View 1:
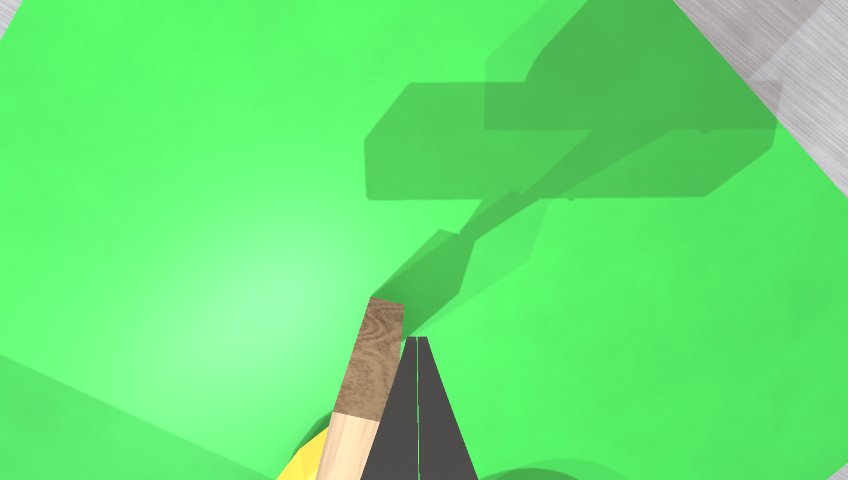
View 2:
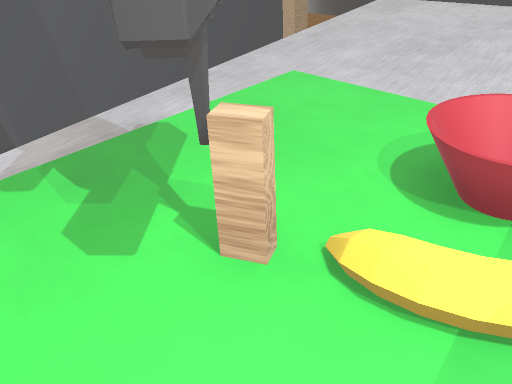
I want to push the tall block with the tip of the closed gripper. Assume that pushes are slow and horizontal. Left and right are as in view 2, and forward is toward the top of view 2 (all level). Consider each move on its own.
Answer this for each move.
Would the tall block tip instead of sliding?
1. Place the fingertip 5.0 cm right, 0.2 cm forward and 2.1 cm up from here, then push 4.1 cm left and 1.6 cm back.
Yes
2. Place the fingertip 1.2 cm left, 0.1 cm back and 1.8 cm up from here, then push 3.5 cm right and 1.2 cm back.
Yes
